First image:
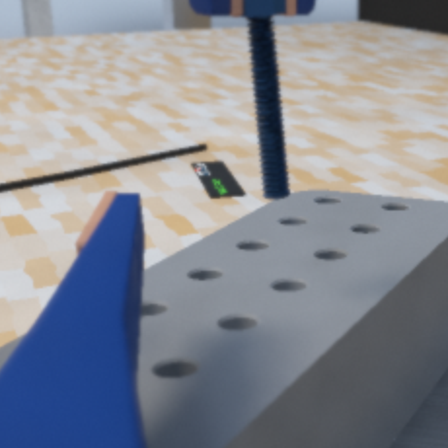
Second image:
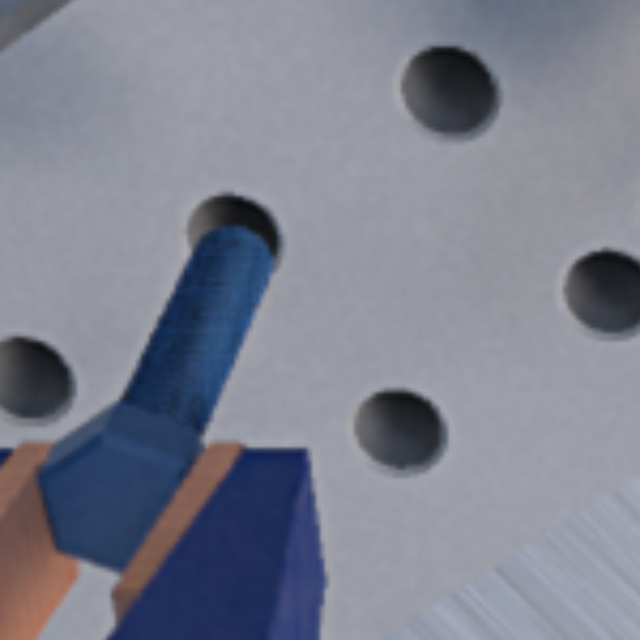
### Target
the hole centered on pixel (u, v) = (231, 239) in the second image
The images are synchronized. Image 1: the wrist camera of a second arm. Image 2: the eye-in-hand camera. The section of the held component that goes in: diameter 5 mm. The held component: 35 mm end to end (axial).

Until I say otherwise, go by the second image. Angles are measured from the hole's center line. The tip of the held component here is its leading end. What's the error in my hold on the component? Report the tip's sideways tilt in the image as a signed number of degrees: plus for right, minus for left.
-3°

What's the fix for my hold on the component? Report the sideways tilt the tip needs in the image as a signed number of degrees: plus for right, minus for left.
3°

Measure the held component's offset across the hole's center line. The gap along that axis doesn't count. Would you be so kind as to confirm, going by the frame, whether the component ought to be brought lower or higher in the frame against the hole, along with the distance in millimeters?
Lower, 6 mm

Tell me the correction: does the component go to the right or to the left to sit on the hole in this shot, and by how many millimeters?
To the left, 5 millimeters

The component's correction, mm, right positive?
-5 mm

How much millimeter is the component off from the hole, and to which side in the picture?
5 mm to the right
